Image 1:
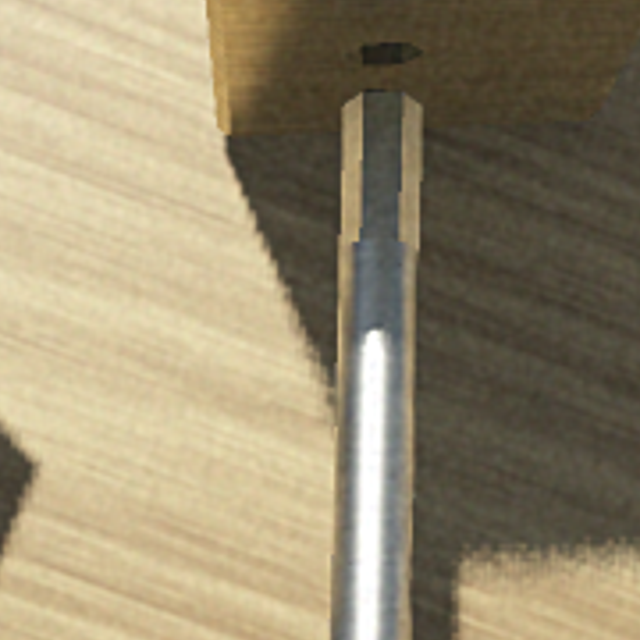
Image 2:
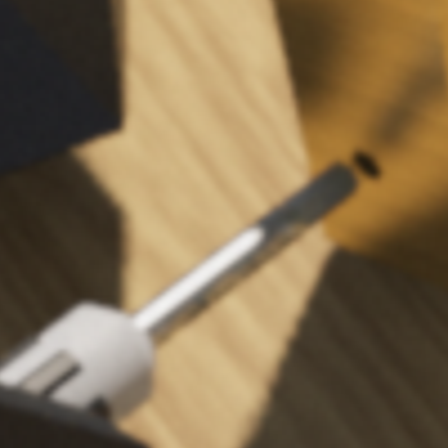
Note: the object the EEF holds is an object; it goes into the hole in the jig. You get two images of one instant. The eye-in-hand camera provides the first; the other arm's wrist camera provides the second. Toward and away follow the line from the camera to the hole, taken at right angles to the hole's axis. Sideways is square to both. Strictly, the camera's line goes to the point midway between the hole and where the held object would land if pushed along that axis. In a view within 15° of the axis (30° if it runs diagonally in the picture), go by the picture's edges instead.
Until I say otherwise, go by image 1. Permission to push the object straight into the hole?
Not yet. Tilt the object's tail end 4° right and 5° farther from the camera, pivoting on its tip. Roll it 2° clockwise, as seen from its tail end. Shift the object 0.9 mm farther from the camera. Then slide it straight in.

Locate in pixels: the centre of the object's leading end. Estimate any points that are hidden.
(383, 100)

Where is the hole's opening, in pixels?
(384, 54)

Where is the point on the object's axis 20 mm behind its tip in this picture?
(375, 406)

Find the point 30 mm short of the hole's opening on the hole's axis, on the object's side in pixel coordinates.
(409, 518)

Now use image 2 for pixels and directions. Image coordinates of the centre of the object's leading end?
(347, 175)

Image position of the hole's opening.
(366, 165)

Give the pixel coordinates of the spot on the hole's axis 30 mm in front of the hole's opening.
(212, 322)

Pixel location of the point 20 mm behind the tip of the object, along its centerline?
(232, 264)

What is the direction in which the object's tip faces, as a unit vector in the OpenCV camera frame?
[0.61, -0.49, 0.62]

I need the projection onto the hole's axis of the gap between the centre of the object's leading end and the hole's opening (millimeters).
3.3

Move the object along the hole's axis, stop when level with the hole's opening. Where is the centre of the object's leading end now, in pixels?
(363, 159)

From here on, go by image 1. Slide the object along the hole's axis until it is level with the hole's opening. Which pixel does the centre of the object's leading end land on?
(380, 50)

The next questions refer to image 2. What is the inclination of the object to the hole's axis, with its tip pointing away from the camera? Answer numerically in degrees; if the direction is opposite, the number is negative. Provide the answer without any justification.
1
